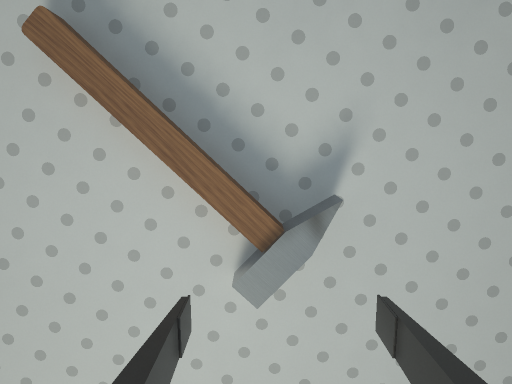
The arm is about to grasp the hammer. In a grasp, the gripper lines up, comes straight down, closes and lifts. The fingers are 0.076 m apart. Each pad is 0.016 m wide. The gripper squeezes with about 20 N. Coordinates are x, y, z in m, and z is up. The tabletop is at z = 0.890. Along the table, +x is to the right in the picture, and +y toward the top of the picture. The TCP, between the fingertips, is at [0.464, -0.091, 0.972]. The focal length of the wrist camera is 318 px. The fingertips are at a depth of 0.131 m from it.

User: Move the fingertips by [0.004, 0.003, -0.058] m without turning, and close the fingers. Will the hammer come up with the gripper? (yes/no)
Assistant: no

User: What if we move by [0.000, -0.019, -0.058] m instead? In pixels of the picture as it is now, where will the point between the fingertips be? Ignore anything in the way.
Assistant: [275, 291]

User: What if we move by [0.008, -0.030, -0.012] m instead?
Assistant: [297, 359]

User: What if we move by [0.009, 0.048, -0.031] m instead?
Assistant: [298, 187]
